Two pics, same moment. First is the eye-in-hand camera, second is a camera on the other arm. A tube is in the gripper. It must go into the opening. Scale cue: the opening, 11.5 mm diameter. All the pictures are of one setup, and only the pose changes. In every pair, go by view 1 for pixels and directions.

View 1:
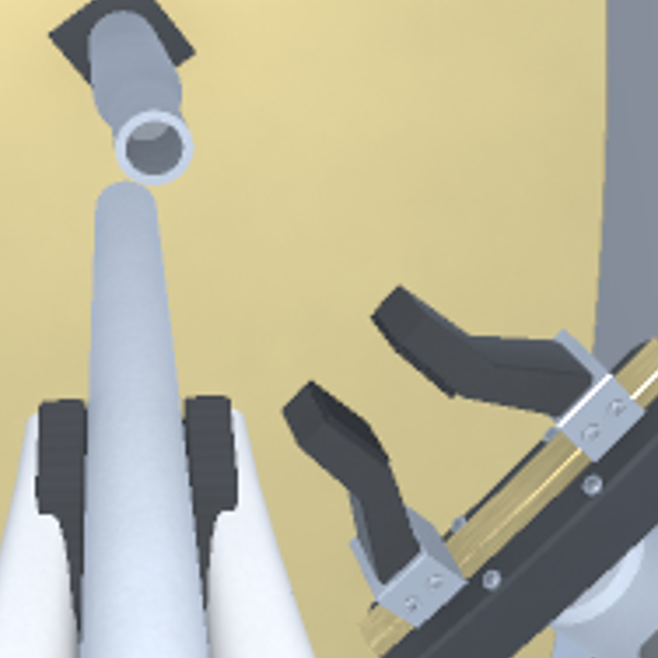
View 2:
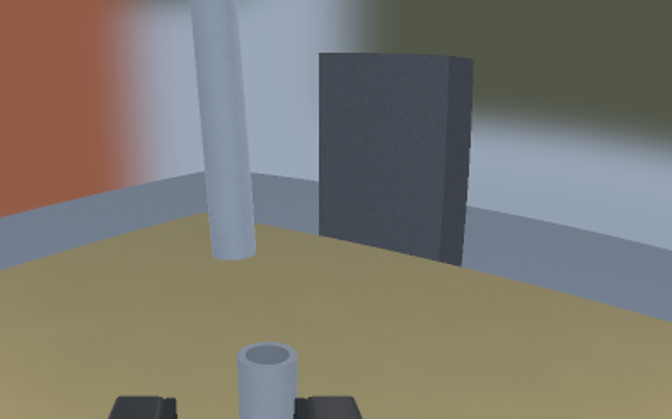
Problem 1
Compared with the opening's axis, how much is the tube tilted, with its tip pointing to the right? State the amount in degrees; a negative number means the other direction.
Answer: 2

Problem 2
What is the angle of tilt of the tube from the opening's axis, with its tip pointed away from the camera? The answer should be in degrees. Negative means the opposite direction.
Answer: -2

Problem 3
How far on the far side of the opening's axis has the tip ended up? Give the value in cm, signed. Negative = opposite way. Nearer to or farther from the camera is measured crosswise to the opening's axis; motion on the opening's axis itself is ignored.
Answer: 0.3
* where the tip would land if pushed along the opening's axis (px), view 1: [119, 170]

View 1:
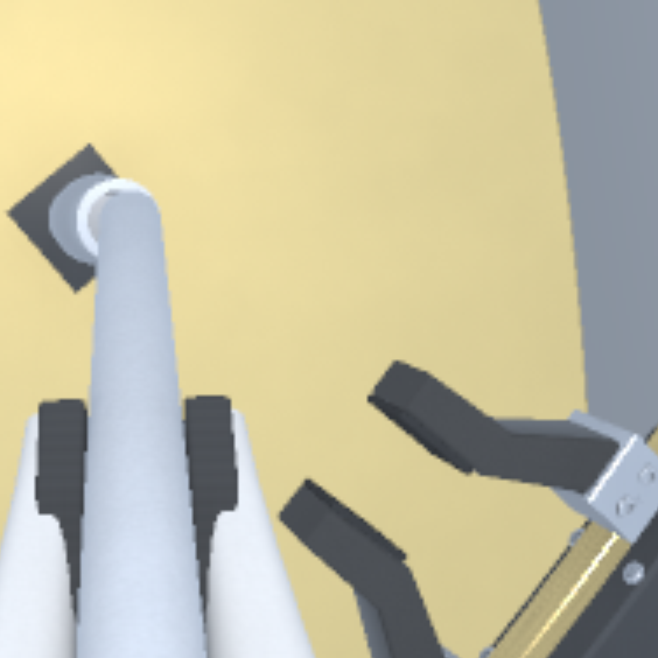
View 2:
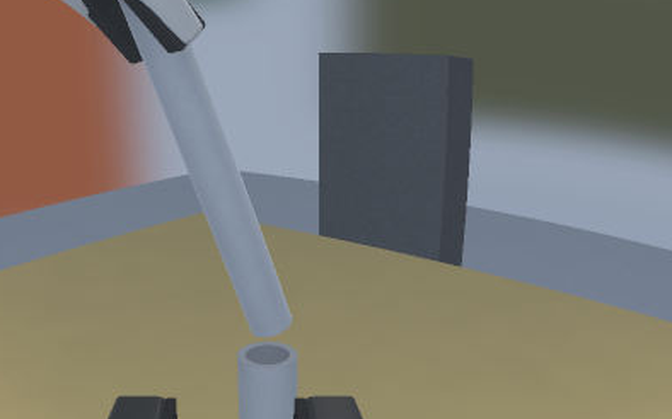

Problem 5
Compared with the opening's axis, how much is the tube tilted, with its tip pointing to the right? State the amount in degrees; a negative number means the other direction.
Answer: 5

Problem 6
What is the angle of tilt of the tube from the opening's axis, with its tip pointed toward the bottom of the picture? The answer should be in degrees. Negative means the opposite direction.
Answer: -19

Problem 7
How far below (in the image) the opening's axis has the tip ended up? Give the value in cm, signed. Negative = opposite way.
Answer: 0.0
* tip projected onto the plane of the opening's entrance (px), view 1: [126, 218]

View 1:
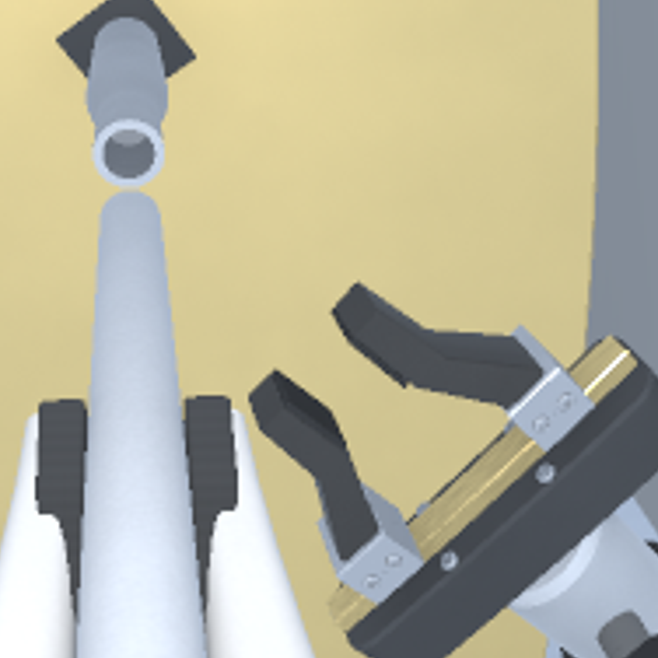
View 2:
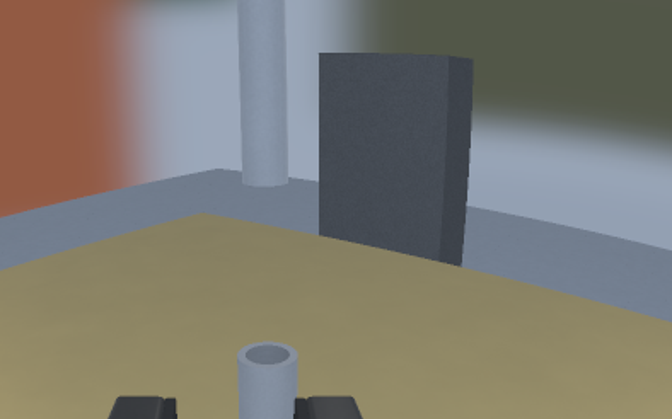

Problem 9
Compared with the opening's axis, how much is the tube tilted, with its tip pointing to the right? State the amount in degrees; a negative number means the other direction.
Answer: 0

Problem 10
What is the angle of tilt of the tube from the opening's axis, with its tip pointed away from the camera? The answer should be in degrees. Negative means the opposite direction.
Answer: 0

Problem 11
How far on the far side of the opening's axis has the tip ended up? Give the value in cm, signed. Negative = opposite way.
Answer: 0.0
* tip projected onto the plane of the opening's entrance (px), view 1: [128, 154]

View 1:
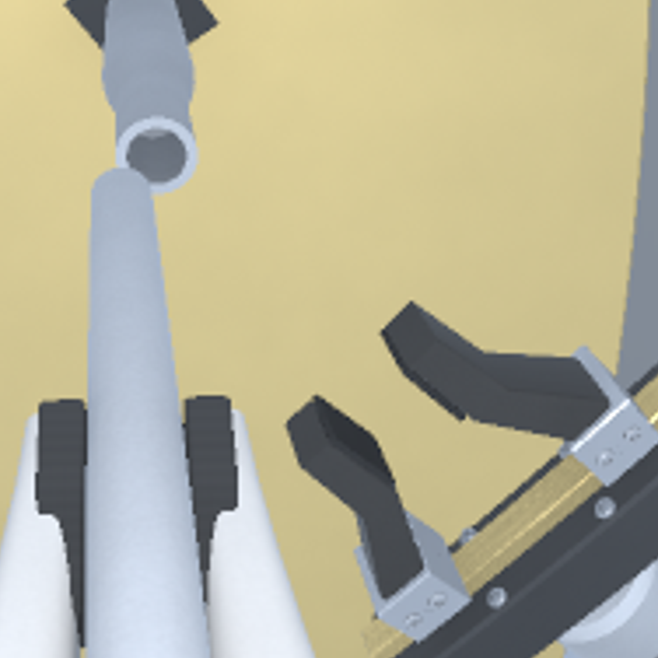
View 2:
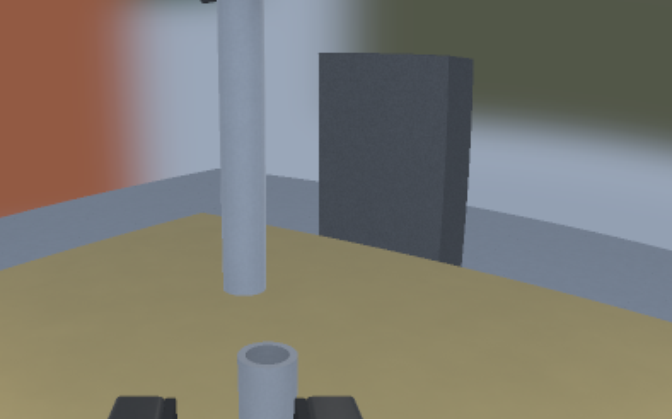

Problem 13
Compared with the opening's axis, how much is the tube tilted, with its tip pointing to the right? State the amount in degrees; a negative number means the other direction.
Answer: -1

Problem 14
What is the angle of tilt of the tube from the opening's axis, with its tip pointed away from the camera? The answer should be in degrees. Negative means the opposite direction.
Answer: 0

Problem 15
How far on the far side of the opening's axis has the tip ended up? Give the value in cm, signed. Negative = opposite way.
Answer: 0.1
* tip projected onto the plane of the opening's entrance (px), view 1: [121, 164]
